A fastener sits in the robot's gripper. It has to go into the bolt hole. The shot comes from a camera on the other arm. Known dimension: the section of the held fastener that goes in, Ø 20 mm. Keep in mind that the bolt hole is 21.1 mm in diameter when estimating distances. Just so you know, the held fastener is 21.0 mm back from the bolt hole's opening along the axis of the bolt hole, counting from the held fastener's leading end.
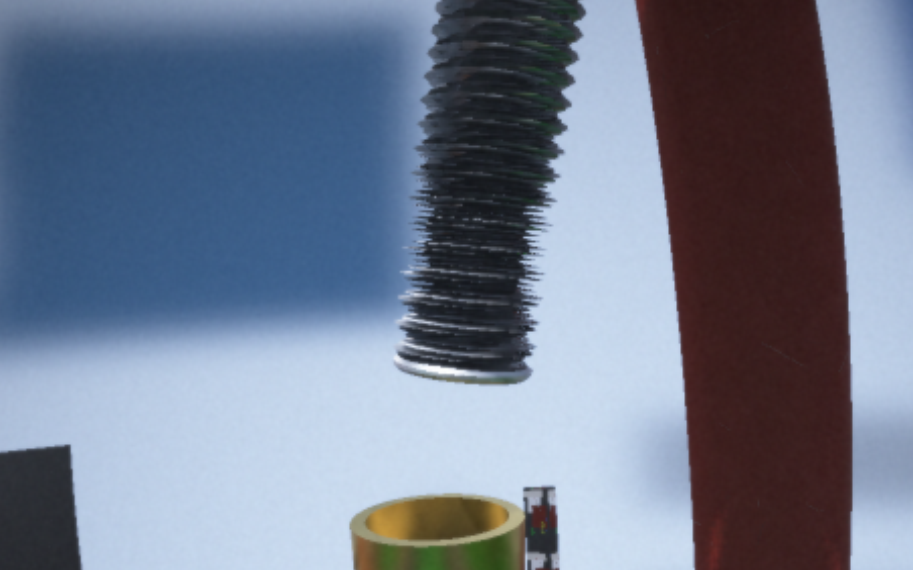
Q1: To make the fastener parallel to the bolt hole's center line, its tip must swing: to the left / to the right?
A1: right

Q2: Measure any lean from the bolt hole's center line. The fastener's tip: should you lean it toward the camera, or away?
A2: toward

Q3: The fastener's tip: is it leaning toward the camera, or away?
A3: away

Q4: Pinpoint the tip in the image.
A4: (461, 371)

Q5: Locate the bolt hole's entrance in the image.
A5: (437, 517)

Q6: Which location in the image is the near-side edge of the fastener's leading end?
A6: (462, 383)

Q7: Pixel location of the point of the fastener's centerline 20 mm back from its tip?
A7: (478, 229)

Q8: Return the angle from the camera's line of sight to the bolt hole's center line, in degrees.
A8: 73

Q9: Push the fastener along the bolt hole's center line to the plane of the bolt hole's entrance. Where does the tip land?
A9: (466, 514)

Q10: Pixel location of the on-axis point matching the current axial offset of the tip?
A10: (430, 373)

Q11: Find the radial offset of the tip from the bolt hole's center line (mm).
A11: 4.3
